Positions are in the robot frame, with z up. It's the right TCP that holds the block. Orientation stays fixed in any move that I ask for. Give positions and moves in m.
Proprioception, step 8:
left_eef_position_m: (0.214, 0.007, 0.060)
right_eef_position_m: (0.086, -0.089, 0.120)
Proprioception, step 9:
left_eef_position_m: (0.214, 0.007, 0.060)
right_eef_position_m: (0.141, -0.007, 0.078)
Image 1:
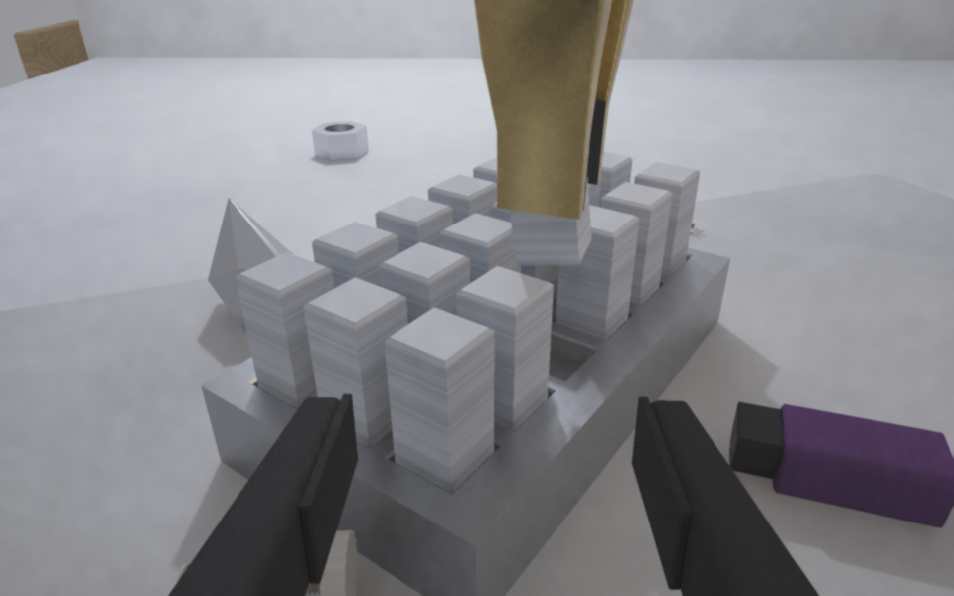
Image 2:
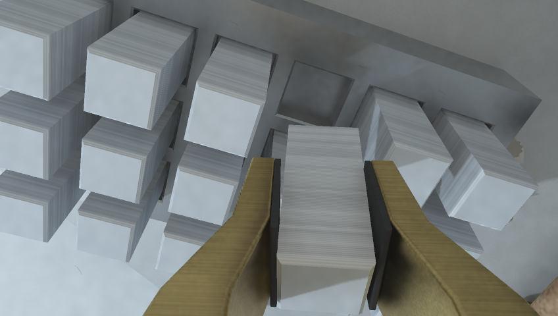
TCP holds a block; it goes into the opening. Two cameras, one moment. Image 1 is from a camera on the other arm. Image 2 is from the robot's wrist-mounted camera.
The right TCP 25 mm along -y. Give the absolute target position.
(0.141, -0.032, 0.078)
